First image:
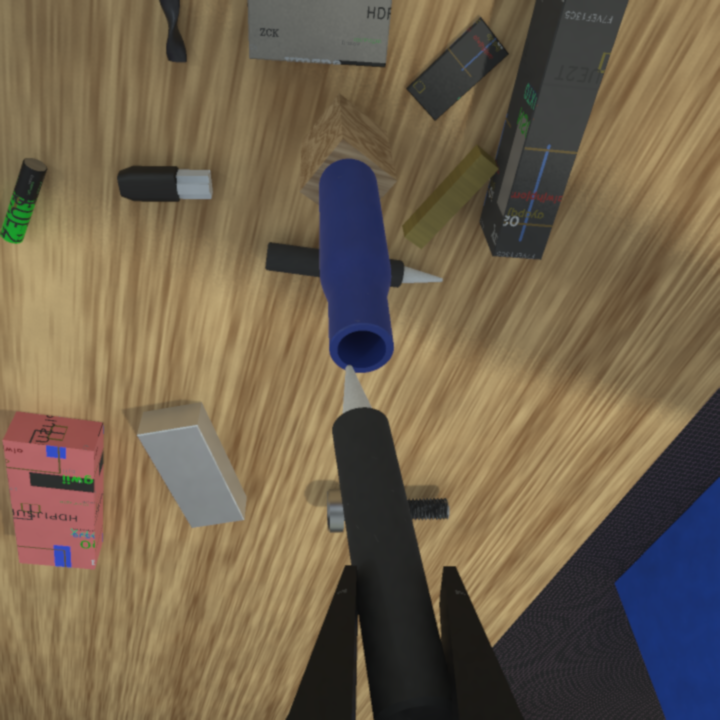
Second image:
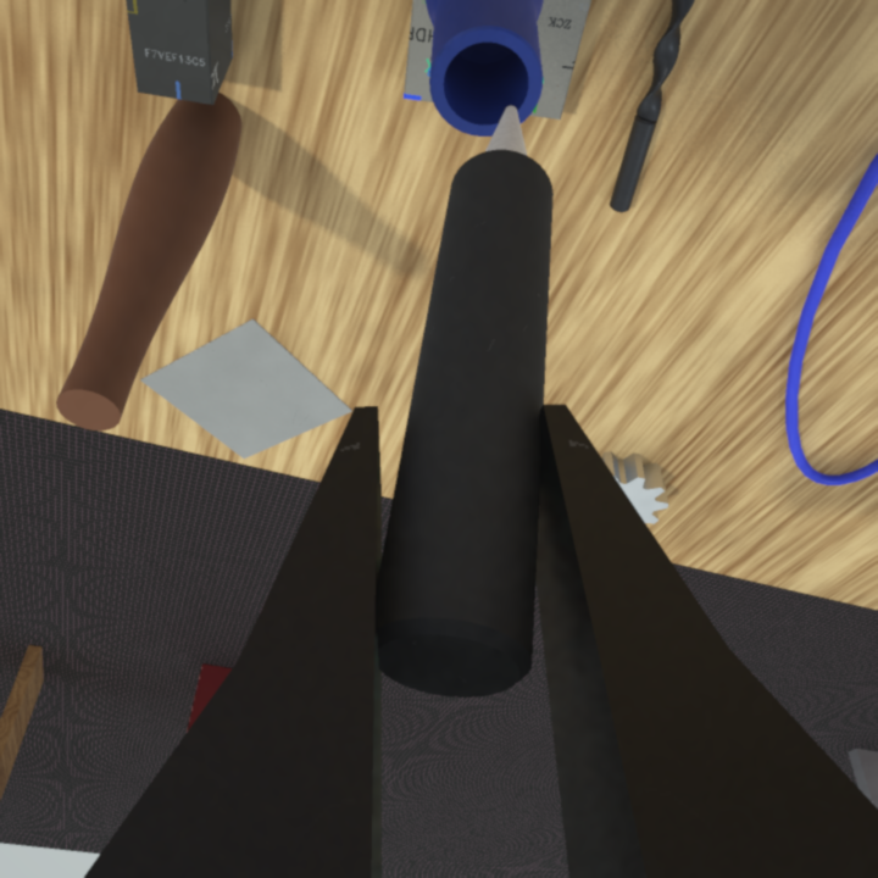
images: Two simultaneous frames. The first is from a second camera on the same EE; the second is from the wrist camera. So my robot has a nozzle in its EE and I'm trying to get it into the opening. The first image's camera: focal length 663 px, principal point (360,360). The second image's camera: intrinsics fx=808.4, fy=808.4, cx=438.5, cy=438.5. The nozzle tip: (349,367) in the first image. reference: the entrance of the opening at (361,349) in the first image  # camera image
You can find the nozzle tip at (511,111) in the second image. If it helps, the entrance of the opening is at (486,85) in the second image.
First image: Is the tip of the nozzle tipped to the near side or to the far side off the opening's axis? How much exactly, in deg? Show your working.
Tip at (349,367)
50 mm back along its center line: (376,513)
If it were straight, that would be at (357,516)
The difference has a component of 1.0 px to the near side
At about 2.74 px/mm, that's 1.0 / 2.74 = 0.4 mm
Its back end leans asin(0.4 / 50) = 0° that way
So: 0°
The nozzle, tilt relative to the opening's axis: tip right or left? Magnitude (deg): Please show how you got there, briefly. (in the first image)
Tip at (349,367)
50 mm back along its center line: (376,513)
If it were straight, that would be at (357,516)
The difference has a component of 19.4 px right
At about 4.52 px/mm, that's 19.4 / 4.52 = 4.3 mm
Its back end leans asin(4.3 / 50) = 5° that way, so its tip points left
So: 5° left
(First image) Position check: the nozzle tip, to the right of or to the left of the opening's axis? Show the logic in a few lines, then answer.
Tip at (349,367), opening at (361,349)
Gap along the axis ≈ 7.9 mm
Pushed straight in, it lands at (348,349)
Its miss has a component of 13.7 px left
Scale that way ≈ 3.48 px/mm
Offset = 13.7 / 3.48 = 3.9 mm
So: left
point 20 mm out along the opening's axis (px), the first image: (365,397)
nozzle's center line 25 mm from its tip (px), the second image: (500,202)
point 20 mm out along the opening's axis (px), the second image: (487,150)
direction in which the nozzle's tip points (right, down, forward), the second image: [0.12, -0.77, 0.63]
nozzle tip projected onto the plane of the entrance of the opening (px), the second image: (509,87)
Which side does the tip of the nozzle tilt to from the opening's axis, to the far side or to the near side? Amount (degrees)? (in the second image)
0°
